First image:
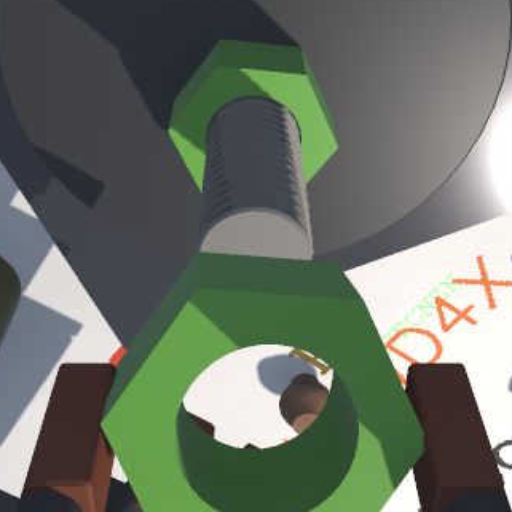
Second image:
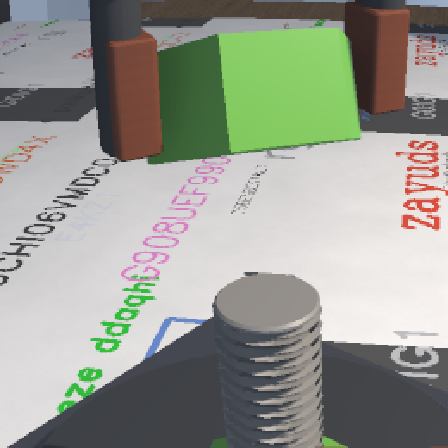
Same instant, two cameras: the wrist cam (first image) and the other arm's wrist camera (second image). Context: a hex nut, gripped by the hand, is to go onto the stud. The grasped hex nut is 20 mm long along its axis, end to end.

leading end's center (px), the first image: (255, 374)
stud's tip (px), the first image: (254, 258)
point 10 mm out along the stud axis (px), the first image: (254, 289)
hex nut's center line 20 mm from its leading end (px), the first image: (267, 433)
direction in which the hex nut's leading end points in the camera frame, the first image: [-0.07, -0.08, 0.99]
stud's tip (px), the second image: (266, 298)
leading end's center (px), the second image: (259, 151)
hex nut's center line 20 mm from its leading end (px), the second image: (248, 50)
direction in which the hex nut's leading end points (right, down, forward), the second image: [0.11, 0.99, 0.11]
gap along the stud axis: 33.1 mm
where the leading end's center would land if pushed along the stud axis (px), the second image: (265, 296)
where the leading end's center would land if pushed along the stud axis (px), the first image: (254, 254)
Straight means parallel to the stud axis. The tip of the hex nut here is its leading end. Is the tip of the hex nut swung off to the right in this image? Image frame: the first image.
No.
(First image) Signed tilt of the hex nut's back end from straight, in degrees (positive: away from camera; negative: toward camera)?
-21°
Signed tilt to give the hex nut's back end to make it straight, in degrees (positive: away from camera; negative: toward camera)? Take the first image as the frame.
+21°
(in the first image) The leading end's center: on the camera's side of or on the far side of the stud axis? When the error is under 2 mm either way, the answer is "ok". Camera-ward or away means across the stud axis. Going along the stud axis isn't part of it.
ok
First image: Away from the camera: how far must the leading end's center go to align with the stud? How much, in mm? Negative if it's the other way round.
+1.0
